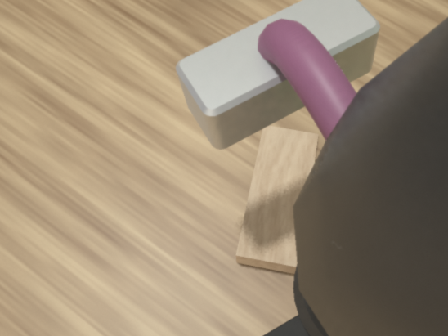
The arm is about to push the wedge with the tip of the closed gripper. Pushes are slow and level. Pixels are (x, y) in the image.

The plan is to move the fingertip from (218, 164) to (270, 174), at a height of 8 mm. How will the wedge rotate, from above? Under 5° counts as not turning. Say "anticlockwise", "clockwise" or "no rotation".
clockwise
